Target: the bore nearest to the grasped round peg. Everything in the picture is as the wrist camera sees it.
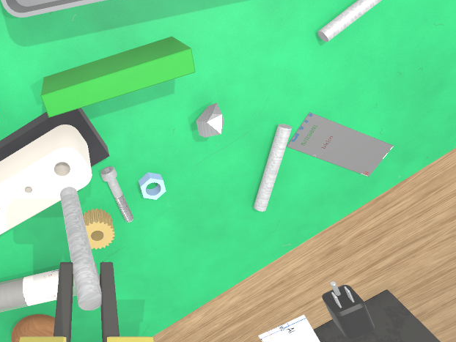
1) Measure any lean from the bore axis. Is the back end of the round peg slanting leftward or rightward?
It slants rightward.
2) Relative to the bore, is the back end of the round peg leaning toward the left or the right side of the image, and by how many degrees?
Toward the right side, 5 degrees
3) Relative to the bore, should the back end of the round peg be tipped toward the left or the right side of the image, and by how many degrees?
Toward the left side, 5 degrees
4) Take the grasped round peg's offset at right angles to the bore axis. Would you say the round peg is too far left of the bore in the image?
No
